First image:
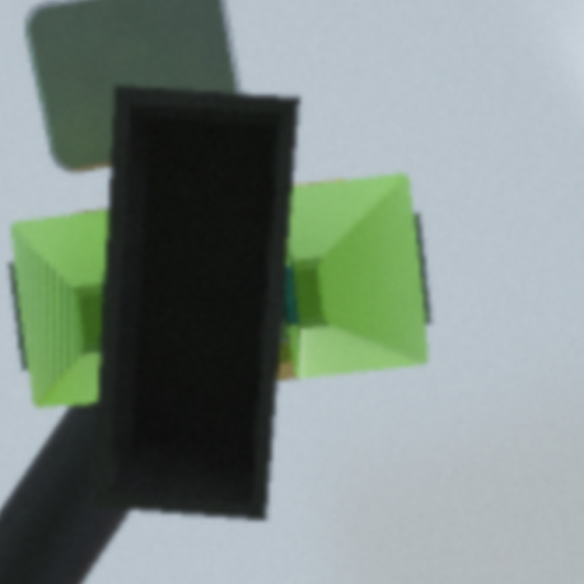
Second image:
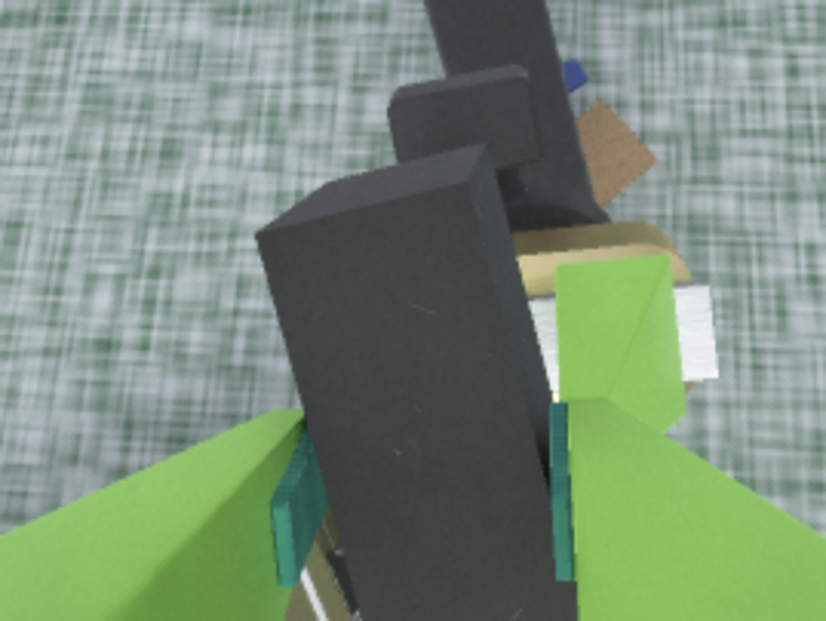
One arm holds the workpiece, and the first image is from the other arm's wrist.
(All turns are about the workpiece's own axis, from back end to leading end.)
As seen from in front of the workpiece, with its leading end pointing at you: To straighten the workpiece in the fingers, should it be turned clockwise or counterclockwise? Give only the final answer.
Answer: counterclockwise
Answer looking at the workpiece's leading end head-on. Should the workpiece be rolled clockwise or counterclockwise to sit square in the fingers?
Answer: counterclockwise
